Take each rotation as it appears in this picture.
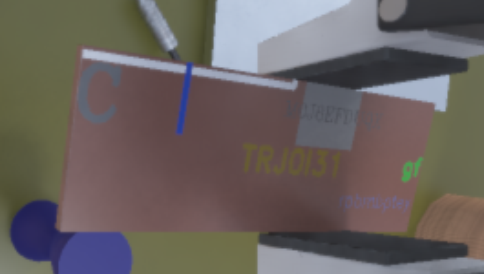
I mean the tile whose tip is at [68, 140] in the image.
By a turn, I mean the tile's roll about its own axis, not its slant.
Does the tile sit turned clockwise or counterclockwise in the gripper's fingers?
clockwise
